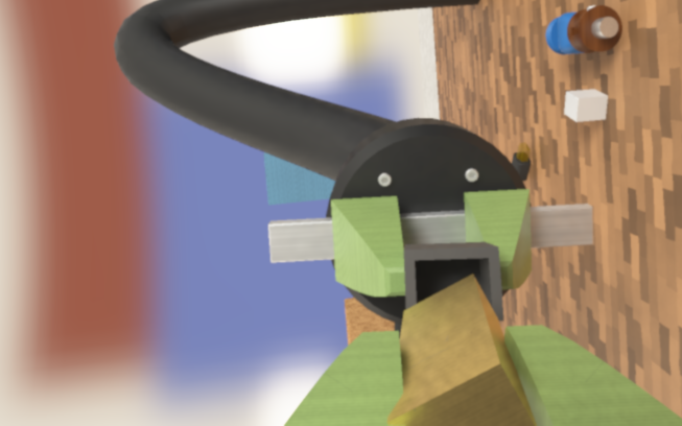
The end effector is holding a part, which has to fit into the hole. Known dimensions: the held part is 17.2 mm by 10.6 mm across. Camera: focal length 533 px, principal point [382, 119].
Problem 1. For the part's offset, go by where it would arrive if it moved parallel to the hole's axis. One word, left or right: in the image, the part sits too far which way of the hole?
left
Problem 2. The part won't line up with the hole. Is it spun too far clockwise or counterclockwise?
It's spun 27° too far counterclockwise.
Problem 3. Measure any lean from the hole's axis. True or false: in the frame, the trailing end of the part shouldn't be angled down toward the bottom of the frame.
True
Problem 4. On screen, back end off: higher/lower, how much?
Lower, 9°
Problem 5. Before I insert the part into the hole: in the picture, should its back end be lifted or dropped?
Lifted
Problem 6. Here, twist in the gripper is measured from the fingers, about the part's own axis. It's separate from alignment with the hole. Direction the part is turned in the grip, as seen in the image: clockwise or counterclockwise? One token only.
counterclockwise
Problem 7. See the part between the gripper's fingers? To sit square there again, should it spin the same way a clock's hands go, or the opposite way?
It should spin the same way as a clock's hands, by 27°.
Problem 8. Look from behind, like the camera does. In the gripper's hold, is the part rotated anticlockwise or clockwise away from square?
It's rotated anticlockwise by 27 degrees.
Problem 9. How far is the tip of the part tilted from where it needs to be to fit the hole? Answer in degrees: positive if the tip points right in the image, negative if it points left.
+2°
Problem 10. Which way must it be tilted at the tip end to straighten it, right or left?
left
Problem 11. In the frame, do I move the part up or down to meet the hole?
up
